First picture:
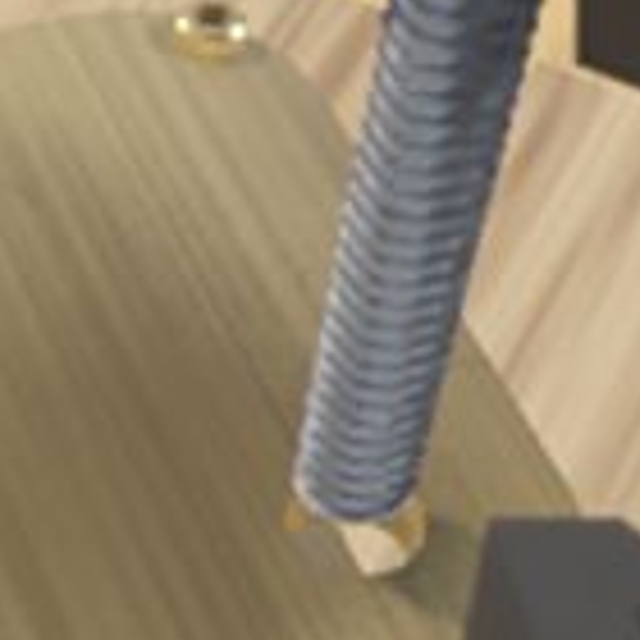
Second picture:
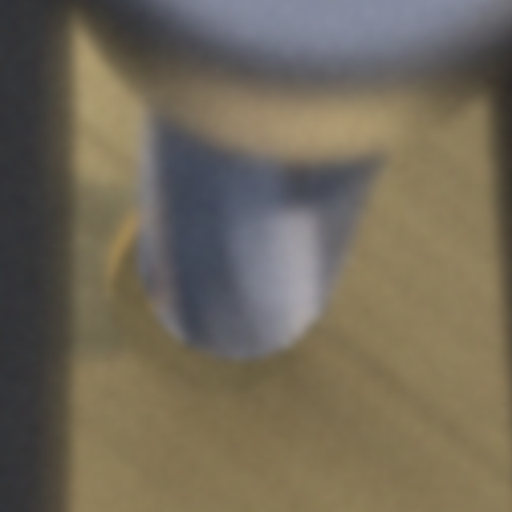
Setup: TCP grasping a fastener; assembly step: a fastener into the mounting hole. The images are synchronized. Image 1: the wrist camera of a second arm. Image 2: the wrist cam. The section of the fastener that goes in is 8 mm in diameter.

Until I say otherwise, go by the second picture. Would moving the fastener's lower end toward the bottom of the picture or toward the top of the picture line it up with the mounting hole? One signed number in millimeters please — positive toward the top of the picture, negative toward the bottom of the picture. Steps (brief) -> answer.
Leading end at (237, 263), mounting hole at (219, 281)
Gap along the axis ≈ 3.3 mm
Pushed straight in, it lands at (234, 277)
Its miss has a component of 3.7 px toward the top of the picture
Scale that way ≈ 23.79 px/mm
Offset = 3.7 / 23.79 = 0.2 mm
=> -0.2
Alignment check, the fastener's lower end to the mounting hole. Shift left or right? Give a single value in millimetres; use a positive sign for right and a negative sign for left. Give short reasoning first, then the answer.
Leading end at (237, 263), mounting hole at (219, 281)
Gap along the axis ≈ 3.3 mm
Pushed straight in, it lands at (234, 277)
Its miss has a component of 15.2 px right
Scale that way ≈ 24.09 px/mm
Offset = 15.2 / 24.09 = 0.6 mm
=> -0.6
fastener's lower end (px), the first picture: (353, 483)
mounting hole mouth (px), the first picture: (355, 519)
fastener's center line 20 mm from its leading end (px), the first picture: (407, 251)
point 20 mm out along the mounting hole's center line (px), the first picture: (409, 295)
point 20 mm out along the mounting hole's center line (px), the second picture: (234, 185)
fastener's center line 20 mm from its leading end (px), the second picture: (257, 159)
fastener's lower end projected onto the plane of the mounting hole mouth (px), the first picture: (345, 516)
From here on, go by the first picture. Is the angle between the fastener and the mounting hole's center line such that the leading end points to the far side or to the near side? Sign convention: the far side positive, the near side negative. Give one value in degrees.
0
